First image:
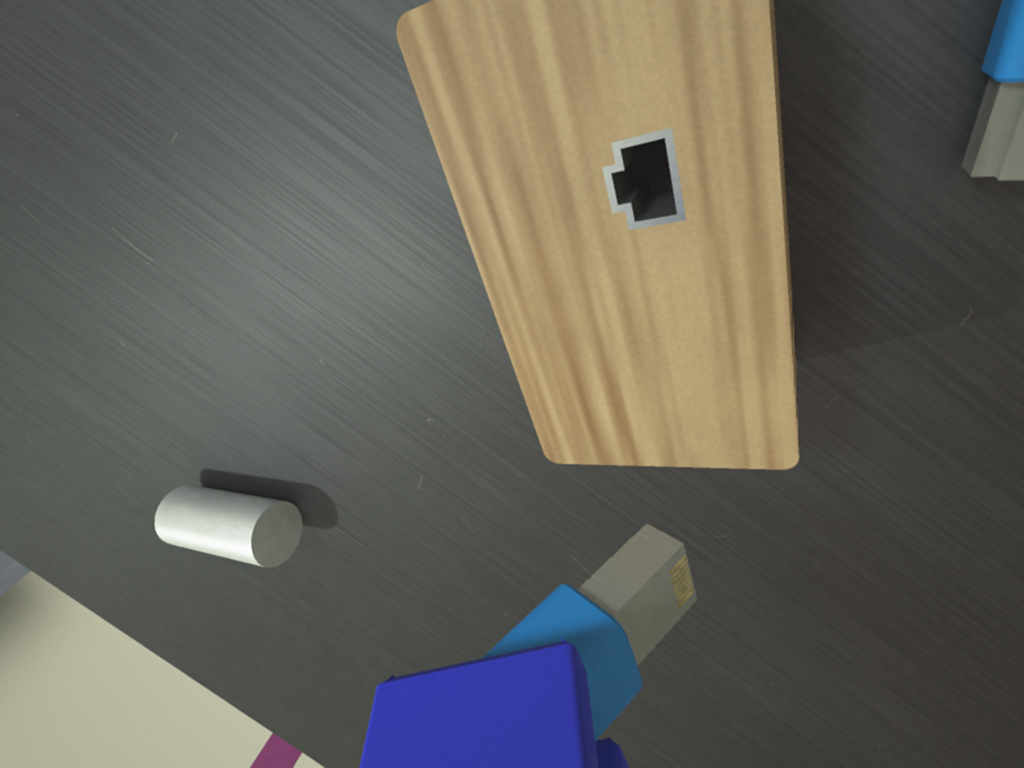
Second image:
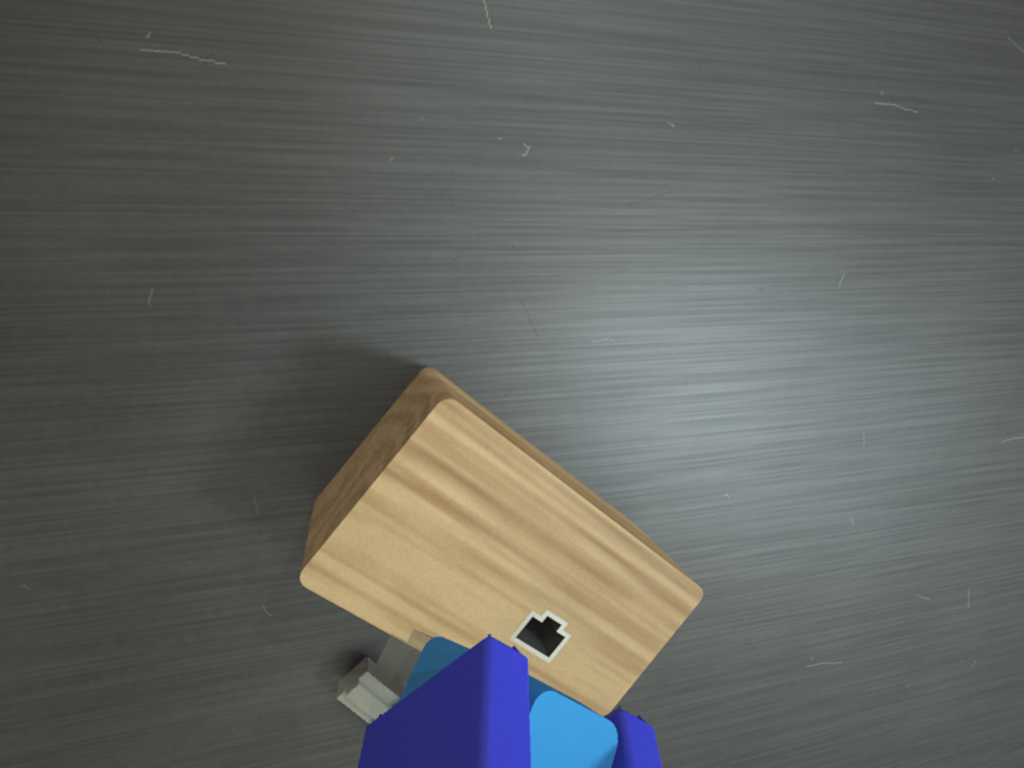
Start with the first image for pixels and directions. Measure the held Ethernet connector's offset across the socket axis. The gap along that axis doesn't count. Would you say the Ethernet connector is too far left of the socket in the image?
No
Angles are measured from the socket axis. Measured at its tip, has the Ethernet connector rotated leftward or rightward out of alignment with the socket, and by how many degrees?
Rightward, 27°
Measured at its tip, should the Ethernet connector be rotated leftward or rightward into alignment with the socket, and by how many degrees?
Leftward, 27°
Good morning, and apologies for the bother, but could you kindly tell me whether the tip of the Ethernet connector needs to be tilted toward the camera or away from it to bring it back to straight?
Away
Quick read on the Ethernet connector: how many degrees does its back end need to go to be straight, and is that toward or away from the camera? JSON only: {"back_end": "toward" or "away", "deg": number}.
{"back_end": "toward", "deg": 12}
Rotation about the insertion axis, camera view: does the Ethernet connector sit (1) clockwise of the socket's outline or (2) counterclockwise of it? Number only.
2
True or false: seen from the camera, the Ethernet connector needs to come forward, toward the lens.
True
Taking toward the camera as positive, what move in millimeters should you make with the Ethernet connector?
40.7 mm
